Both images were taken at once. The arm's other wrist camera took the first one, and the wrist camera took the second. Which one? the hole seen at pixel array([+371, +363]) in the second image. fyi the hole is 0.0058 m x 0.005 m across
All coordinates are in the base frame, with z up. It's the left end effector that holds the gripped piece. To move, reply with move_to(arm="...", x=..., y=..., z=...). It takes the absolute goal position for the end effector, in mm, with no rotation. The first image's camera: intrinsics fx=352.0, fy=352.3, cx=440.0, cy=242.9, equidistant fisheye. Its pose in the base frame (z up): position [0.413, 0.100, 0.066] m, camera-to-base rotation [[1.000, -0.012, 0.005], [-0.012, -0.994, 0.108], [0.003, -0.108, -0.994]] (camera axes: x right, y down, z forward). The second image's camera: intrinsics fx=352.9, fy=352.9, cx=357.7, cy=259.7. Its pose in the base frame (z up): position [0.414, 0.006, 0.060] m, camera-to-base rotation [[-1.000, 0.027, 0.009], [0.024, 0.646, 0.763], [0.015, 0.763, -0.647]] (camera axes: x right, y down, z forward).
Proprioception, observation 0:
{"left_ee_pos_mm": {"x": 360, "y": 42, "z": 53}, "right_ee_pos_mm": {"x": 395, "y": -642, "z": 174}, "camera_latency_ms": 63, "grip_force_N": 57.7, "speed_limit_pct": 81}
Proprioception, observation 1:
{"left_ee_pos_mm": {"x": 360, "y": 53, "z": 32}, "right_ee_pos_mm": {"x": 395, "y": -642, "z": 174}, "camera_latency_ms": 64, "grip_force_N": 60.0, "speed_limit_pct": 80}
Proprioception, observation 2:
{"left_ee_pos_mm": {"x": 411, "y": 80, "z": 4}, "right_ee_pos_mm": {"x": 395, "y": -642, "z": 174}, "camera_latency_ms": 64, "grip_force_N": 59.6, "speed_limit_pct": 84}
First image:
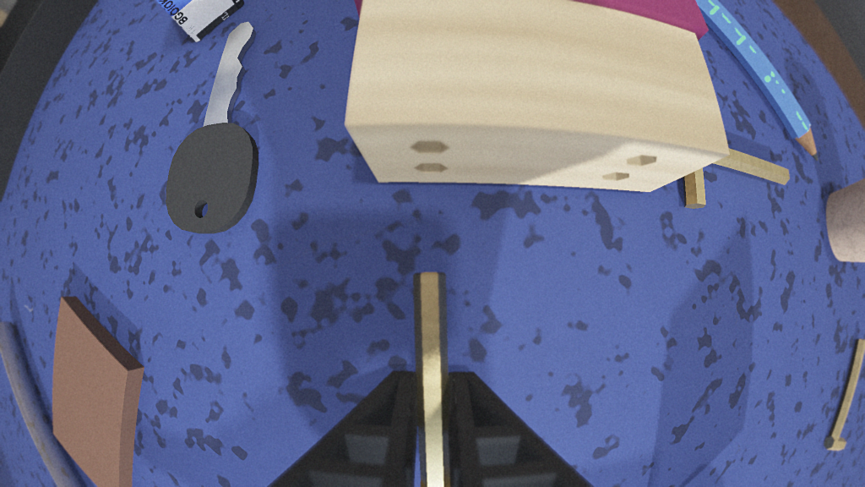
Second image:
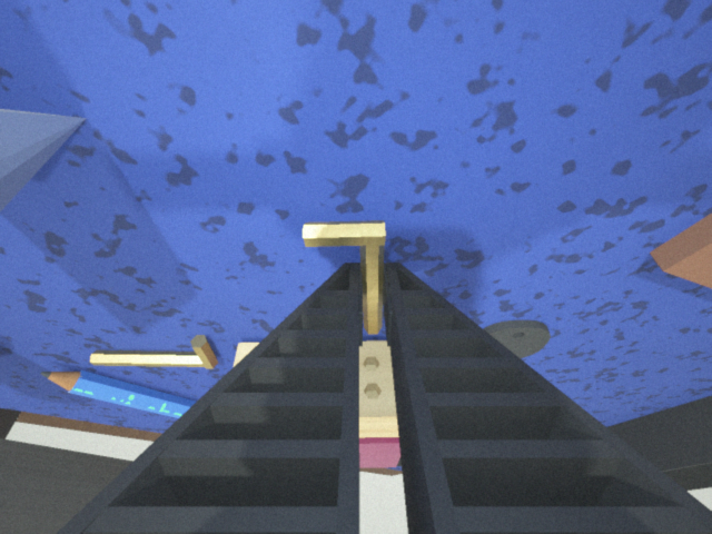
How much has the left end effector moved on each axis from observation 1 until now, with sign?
{"x": 51, "y": 27, "z": -28}
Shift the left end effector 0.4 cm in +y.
move_to(arm="left", x=411, y=84, z=4)
